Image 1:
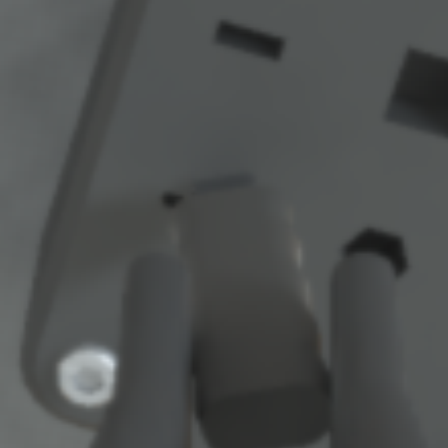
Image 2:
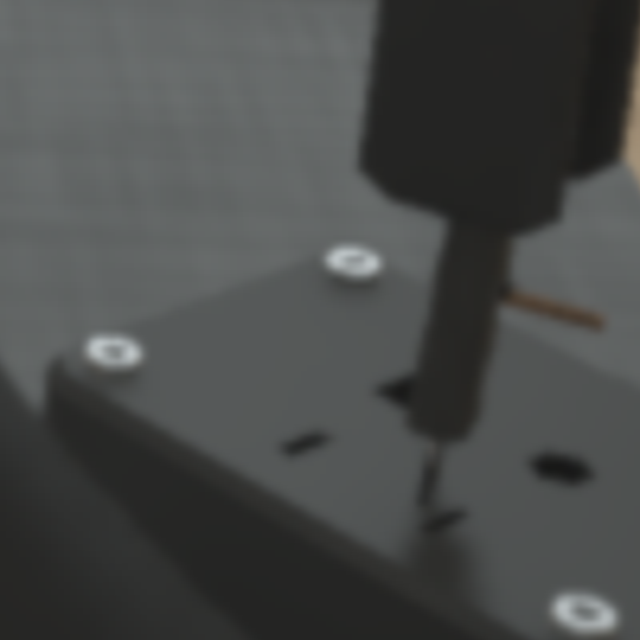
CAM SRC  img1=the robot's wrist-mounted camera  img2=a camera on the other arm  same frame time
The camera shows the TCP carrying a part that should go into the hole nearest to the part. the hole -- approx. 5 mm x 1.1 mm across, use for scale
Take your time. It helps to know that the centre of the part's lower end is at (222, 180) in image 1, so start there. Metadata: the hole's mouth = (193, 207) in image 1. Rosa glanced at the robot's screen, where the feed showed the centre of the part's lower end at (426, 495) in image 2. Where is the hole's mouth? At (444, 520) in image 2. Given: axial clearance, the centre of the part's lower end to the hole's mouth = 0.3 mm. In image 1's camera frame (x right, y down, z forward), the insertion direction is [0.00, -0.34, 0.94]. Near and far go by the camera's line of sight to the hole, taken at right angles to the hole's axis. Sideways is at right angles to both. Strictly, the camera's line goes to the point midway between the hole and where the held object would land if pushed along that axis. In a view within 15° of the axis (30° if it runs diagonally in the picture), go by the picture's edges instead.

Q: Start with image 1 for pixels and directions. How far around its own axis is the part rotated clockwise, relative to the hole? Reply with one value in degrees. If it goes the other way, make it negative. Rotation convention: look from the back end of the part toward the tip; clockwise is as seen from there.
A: -25
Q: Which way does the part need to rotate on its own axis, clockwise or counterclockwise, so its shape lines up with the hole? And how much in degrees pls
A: 25° clockwise
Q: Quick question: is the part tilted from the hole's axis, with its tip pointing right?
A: No
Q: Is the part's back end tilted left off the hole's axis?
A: No
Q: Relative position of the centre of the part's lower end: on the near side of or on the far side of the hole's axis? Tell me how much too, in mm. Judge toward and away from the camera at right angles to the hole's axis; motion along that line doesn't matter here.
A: 2.4 mm to the near side
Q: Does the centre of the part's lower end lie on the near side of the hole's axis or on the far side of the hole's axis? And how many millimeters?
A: 2.4 mm to the near side
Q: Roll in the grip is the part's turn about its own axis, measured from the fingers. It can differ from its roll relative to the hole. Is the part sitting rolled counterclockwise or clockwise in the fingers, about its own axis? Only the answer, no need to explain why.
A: Counterclockwise
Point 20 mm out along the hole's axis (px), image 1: (186, 331)
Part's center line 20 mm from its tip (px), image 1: (246, 309)
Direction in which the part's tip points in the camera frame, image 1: [-0.09, -0.37, 0.93]
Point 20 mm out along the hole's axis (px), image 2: (477, 288)
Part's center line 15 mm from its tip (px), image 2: (462, 319)
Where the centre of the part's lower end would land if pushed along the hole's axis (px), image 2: (426, 499)
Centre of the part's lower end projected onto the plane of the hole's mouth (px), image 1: (223, 179)
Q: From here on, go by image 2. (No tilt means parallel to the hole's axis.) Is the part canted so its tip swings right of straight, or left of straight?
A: Left
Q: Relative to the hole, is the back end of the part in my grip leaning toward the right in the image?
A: Yes
